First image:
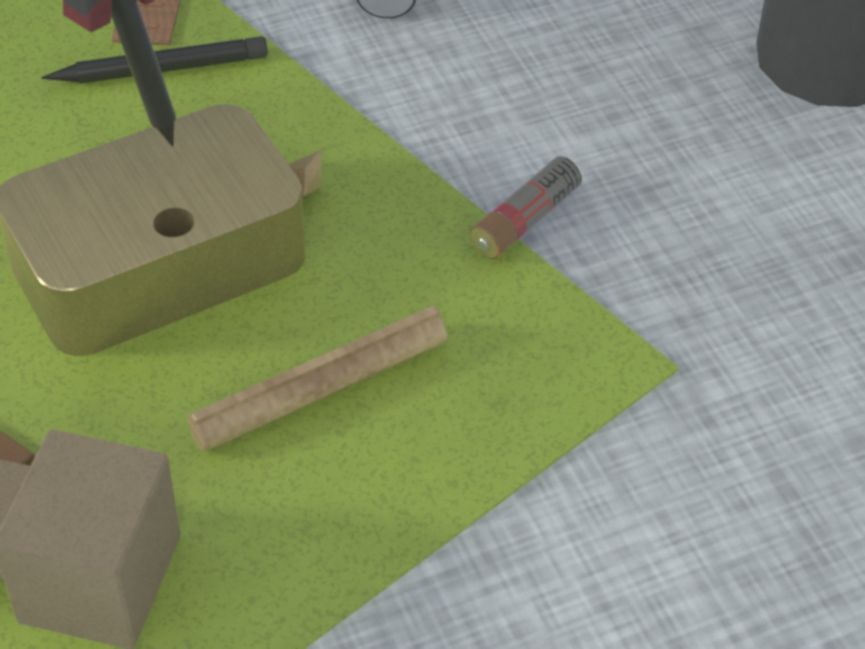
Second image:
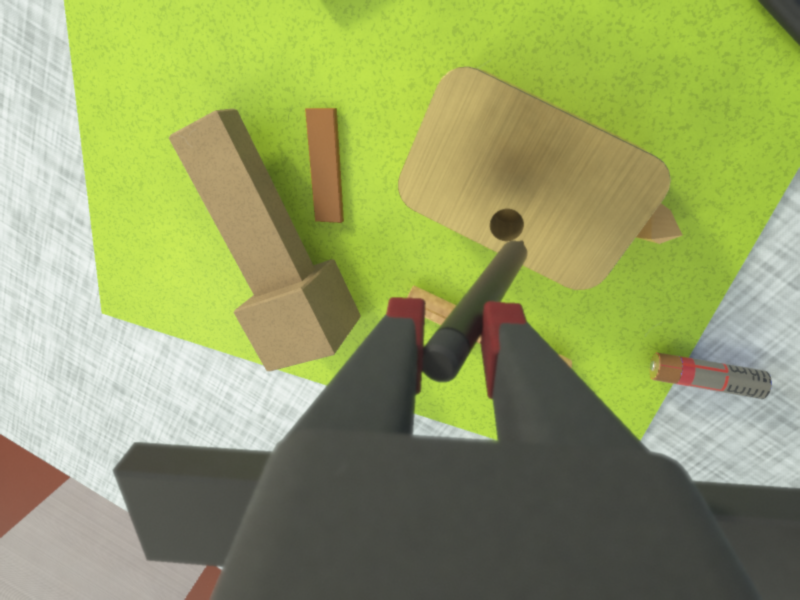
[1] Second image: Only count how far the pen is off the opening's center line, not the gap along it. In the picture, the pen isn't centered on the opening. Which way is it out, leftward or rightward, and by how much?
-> Rightward, 7 mm
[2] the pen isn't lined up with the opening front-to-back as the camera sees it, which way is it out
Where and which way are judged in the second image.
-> forward, toward the camera
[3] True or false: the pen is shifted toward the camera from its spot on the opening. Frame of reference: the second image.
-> True
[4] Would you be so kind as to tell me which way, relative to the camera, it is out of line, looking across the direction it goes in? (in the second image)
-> Toward the camera
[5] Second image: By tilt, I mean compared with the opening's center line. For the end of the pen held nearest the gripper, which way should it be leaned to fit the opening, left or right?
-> right
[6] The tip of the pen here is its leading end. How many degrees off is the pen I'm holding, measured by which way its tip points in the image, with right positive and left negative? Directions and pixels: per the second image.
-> 10°
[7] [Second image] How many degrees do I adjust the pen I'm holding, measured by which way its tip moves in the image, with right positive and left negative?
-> -10°
